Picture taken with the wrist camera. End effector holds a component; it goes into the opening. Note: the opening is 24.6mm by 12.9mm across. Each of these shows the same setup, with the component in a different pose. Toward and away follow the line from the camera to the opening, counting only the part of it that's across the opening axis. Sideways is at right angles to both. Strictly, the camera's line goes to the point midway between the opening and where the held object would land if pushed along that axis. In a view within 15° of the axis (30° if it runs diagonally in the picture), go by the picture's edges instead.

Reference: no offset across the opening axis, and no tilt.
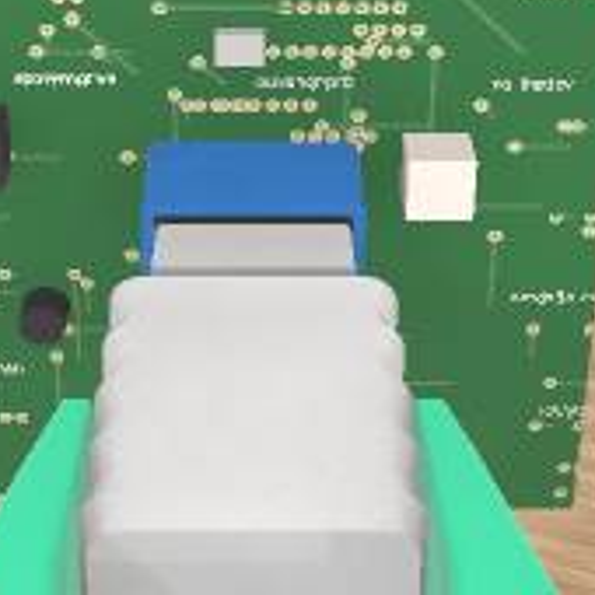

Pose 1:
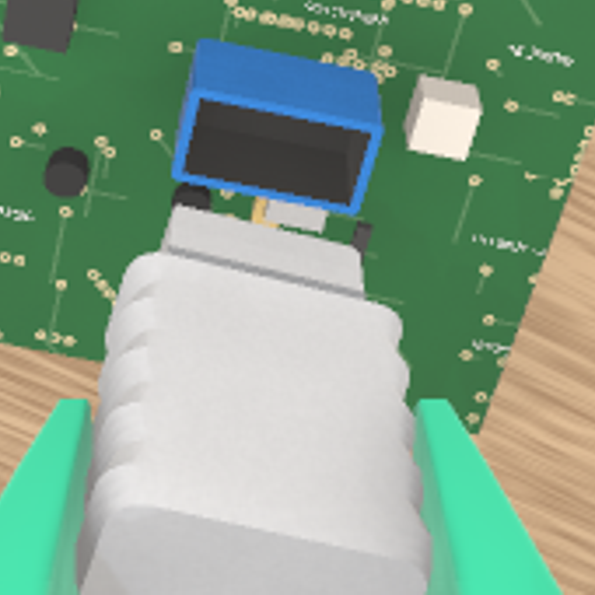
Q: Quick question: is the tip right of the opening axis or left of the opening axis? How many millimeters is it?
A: 2.6 mm left
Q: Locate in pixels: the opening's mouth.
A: (276, 152)
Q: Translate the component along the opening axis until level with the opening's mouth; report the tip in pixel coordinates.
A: (257, 149)

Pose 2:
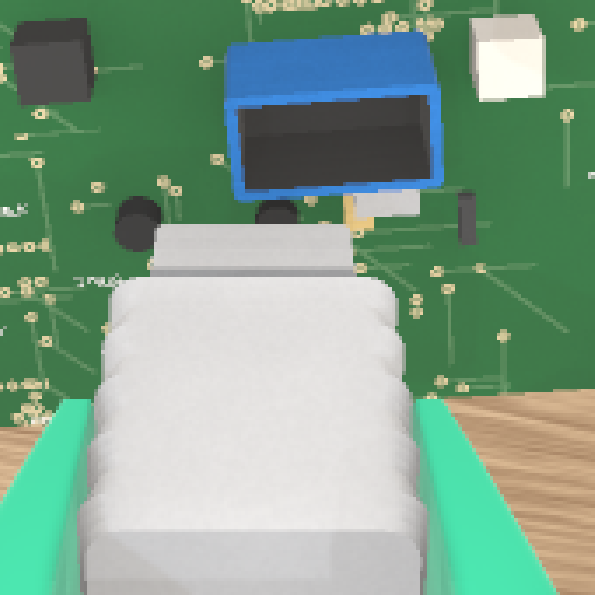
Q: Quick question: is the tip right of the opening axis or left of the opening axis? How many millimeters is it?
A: 11.1 mm left
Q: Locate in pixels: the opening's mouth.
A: (335, 143)
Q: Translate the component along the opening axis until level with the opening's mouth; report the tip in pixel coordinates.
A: (253, 207)

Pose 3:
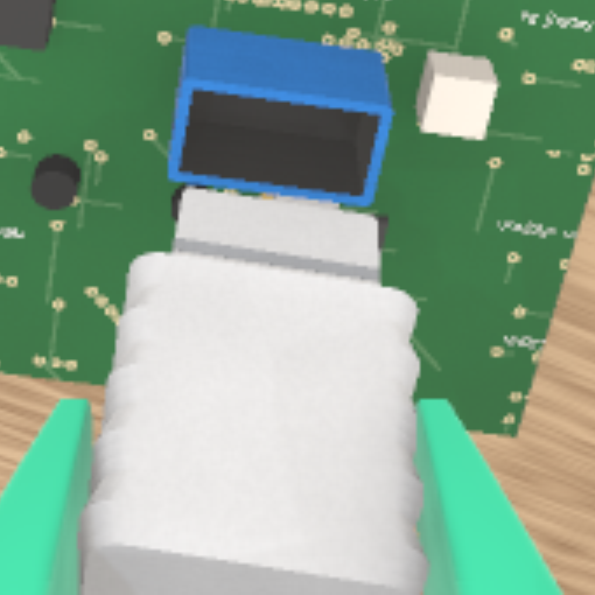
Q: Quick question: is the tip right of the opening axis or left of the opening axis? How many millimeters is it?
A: 0.9 mm left
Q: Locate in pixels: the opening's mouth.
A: (278, 143)
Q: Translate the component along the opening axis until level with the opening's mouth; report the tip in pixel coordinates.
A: (272, 172)

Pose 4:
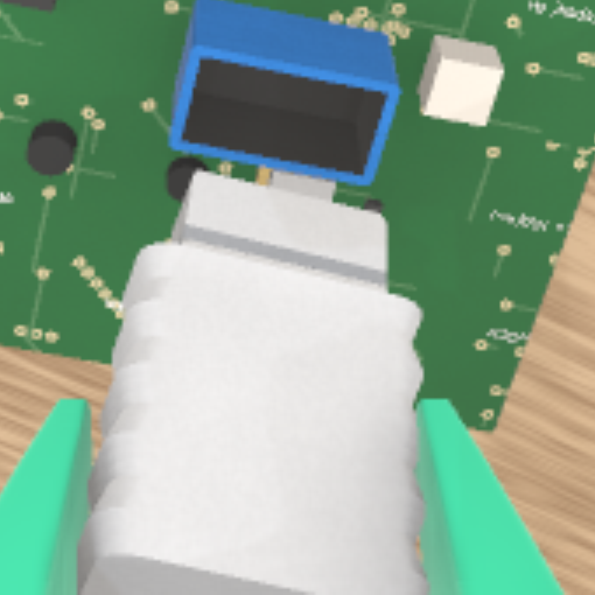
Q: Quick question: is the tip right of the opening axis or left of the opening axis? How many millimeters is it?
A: 1.3 mm left
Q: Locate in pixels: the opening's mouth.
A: (283, 117)
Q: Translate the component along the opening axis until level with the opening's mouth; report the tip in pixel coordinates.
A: (275, 155)

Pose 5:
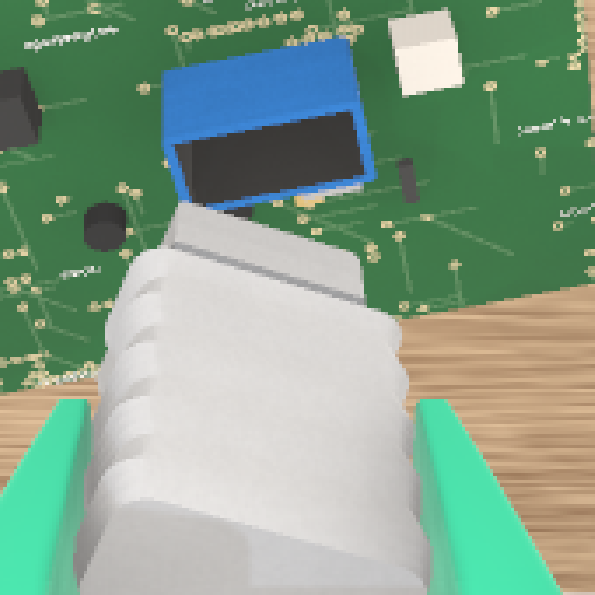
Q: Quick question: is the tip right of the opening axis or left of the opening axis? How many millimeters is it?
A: 3.5 mm left
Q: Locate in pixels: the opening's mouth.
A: (271, 159)
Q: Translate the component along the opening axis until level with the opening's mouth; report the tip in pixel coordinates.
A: (244, 152)

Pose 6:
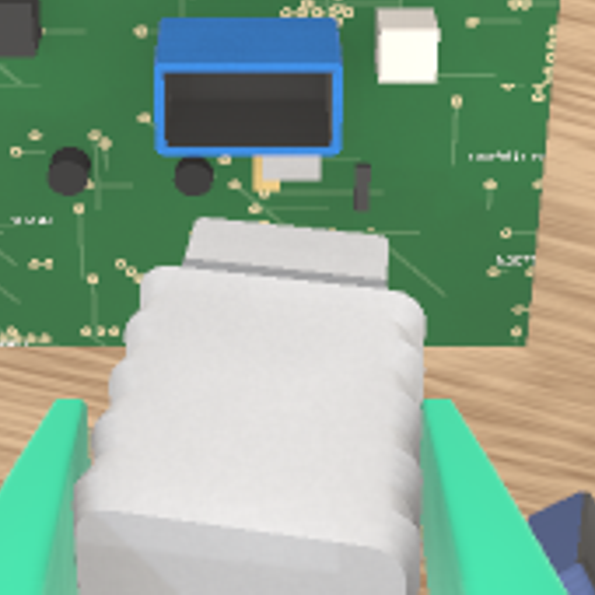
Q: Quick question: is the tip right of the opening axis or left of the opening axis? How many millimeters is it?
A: 5.4 mm right
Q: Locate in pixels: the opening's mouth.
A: (248, 109)
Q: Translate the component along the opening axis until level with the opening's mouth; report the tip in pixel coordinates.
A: (285, 118)

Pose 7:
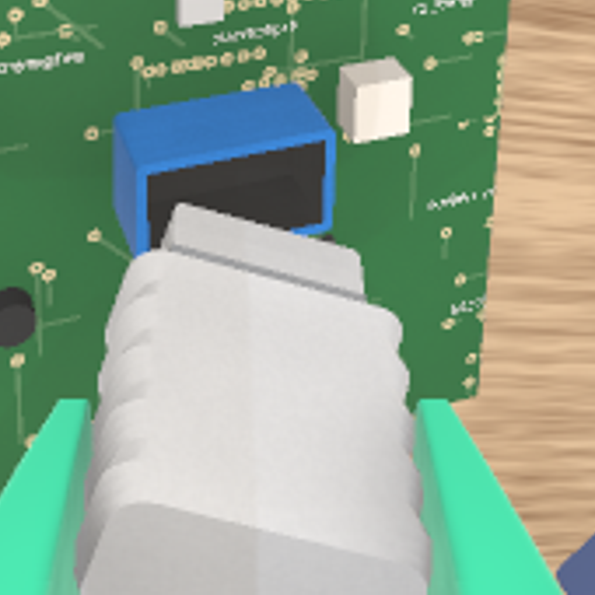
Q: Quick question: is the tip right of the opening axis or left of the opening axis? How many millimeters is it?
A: 2.1 mm left
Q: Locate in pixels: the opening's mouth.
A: (238, 199)
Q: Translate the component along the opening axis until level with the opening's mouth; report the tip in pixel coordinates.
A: (226, 212)
